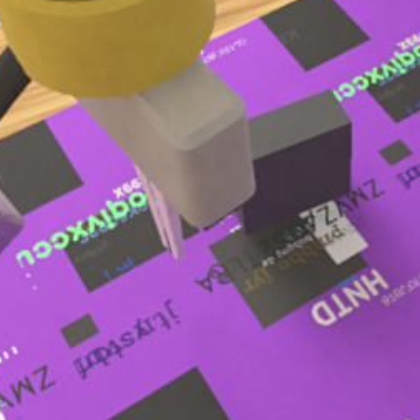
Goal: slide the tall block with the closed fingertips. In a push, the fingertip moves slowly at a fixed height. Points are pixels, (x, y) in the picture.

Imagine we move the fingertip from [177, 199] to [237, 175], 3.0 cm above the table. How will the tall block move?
It slides along with almost no turn.
